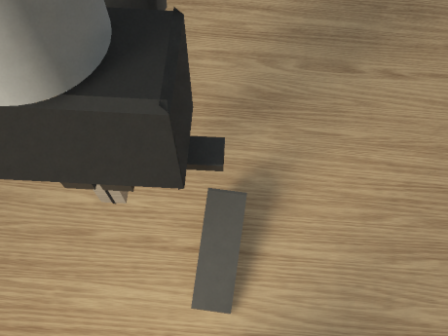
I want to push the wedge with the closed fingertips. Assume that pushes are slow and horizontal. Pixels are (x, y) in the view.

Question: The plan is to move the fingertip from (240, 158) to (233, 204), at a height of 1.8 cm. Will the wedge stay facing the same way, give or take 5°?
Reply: Yes.
